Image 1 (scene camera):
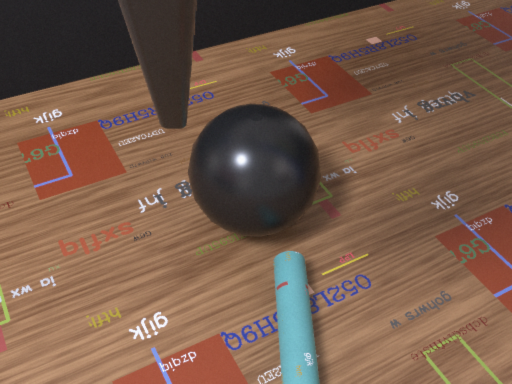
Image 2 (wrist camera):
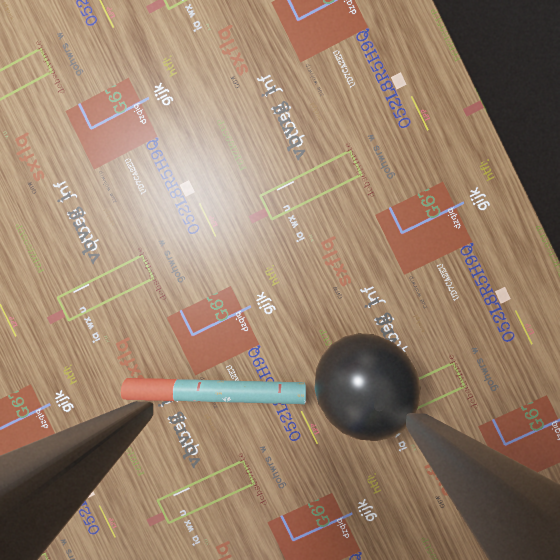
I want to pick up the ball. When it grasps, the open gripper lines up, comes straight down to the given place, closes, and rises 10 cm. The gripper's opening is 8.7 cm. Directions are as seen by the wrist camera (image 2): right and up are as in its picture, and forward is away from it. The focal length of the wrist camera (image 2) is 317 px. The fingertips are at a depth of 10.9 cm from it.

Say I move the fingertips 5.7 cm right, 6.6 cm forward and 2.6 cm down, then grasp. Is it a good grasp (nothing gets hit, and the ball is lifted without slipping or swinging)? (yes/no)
no

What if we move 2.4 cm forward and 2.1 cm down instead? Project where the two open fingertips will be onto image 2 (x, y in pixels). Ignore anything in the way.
(176, 436) and (382, 446)

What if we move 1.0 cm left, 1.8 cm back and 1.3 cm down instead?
(93, 479) and (394, 495)

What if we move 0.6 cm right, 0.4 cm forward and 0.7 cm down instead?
(175, 424) and (420, 435)
